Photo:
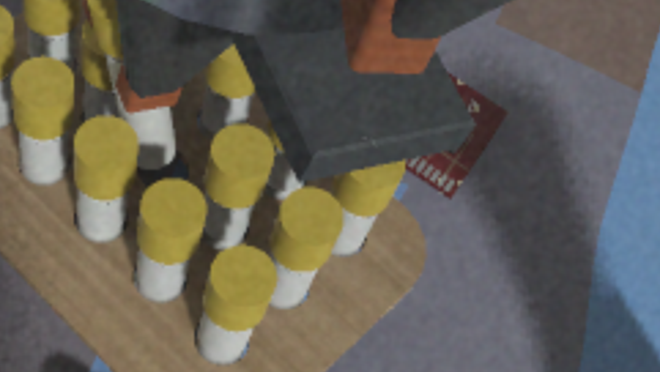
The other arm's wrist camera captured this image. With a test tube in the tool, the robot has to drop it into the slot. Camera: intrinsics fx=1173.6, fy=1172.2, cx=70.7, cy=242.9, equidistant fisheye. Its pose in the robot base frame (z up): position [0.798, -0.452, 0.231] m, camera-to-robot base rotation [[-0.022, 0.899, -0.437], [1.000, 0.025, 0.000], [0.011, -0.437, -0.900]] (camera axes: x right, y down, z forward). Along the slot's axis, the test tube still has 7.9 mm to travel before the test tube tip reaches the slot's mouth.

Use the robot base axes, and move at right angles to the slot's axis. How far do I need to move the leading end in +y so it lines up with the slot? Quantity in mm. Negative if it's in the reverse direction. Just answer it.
2.8

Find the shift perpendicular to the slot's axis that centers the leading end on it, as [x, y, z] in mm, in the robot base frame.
[-0.4, 2.8, 0.0]

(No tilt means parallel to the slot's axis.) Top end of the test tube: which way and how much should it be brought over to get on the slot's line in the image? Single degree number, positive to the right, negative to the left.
9°

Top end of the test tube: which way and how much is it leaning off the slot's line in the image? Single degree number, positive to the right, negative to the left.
-9°

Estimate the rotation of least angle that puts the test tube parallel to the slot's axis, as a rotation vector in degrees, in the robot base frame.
[-9, -1, 0]

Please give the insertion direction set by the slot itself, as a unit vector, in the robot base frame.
[0.00, 0.00, -1.00]
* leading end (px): [152, 150]
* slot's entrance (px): [163, 169]
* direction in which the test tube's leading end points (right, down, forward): [0.15, 0.42, 0.90]
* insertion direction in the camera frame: [-0.01, 0.44, 0.90]
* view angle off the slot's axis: 30°
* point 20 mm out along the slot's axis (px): [171, 117]
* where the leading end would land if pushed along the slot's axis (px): [149, 170]
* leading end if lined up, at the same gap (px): [166, 149]
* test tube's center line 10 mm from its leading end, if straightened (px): [155, 124]
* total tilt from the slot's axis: 9°
